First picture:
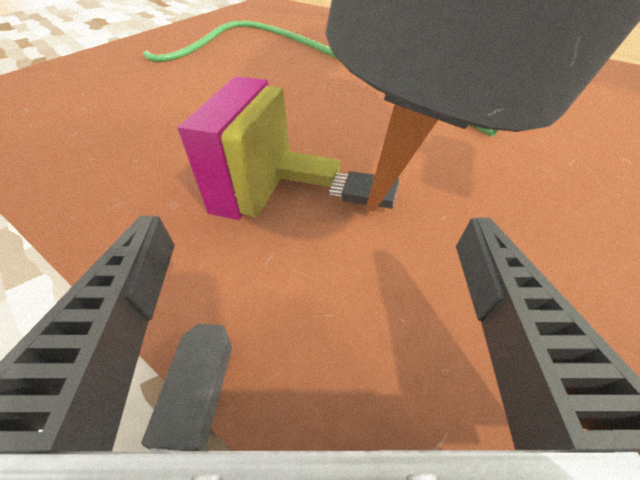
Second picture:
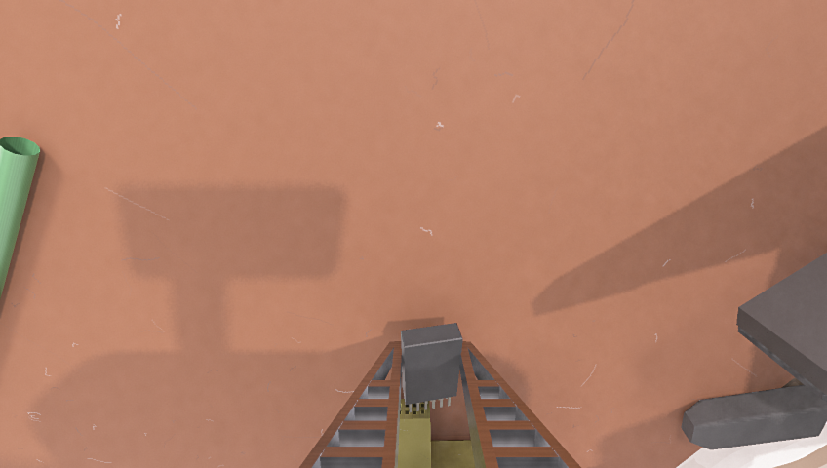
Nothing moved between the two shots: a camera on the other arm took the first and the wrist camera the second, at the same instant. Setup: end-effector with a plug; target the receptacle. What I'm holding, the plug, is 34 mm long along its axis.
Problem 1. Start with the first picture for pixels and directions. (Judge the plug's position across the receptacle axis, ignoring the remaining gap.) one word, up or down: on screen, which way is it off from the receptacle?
down
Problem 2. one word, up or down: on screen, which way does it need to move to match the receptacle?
up
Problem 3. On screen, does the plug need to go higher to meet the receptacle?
Yes
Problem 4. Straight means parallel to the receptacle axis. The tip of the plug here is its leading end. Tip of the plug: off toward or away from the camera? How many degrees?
Away, 3.7°
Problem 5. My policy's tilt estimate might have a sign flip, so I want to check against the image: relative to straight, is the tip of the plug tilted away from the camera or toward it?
The tip is tilted away from the camera.
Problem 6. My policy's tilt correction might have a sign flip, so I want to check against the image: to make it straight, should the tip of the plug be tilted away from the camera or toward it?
The tip should be tilted toward the camera.
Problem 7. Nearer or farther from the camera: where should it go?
farther
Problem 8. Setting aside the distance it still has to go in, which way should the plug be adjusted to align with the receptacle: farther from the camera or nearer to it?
Farther
